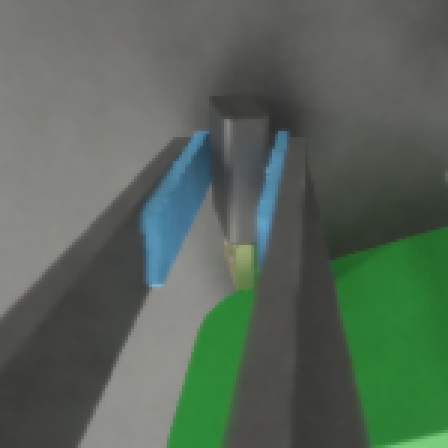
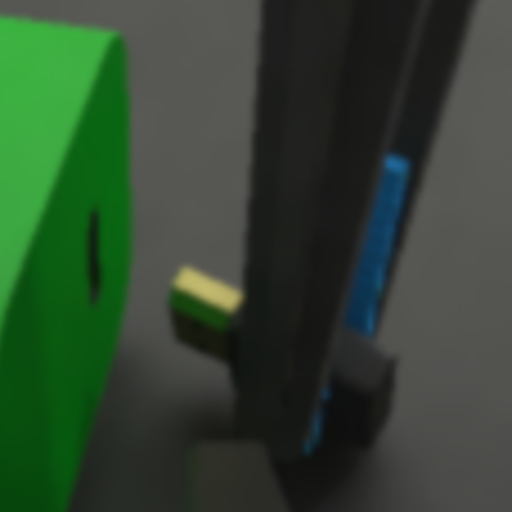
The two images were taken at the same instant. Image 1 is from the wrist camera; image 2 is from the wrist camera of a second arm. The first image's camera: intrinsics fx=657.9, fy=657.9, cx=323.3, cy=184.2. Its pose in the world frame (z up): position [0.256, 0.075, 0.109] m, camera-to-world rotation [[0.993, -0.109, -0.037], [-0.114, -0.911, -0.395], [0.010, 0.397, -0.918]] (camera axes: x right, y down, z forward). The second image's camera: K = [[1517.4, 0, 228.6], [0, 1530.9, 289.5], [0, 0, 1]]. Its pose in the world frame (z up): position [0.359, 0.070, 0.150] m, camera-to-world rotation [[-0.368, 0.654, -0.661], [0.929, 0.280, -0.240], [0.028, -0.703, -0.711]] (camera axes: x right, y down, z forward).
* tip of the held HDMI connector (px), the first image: (243, 270)
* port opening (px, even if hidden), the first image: (299, 350)
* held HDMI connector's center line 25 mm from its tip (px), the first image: (238, 128)
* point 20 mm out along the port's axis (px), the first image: (254, 241)
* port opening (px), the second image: (93, 259)
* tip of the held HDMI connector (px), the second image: (178, 308)
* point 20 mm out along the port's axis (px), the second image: (263, 284)
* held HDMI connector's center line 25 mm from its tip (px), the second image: (356, 392)
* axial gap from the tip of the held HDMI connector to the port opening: 9 mm
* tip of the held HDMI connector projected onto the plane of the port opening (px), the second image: (112, 298)
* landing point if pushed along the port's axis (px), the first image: (260, 311)

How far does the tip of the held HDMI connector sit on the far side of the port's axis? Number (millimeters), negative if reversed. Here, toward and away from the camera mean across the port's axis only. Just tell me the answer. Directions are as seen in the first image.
16

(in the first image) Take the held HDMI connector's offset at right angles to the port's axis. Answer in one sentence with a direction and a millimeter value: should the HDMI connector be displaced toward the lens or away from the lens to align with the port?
It should be displaced 16 mm toward the lens.

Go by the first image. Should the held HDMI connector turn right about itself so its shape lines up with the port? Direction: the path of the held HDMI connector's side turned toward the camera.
no

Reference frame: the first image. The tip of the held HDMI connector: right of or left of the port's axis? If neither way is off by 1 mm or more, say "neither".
left

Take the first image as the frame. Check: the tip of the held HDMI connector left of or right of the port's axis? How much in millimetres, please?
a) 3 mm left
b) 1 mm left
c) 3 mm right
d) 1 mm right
a

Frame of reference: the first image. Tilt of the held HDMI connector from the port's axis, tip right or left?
left

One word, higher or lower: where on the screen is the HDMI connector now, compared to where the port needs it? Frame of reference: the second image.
lower

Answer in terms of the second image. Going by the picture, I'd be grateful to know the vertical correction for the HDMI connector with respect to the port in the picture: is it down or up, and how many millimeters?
Up, 4 mm
